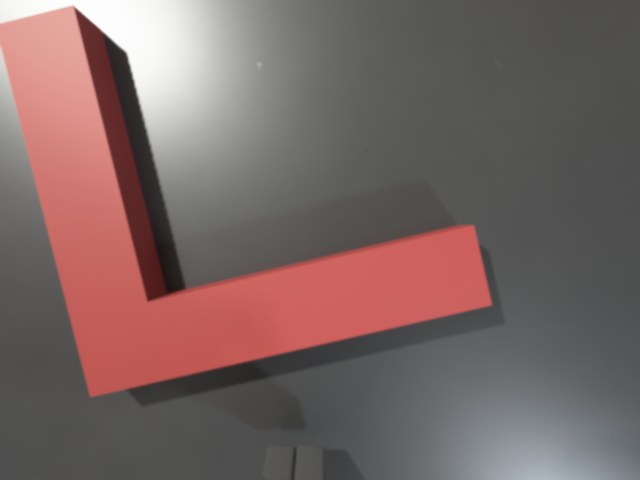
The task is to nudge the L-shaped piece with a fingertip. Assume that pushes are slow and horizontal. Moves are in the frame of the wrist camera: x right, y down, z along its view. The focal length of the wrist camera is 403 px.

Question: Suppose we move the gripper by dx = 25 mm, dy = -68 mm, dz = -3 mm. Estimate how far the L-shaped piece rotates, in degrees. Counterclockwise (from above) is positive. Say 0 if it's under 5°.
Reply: 22

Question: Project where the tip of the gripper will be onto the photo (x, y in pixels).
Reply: [376, 241]

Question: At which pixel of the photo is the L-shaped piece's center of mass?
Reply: [199, 248]

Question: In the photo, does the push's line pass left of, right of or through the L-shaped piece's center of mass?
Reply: Right of it
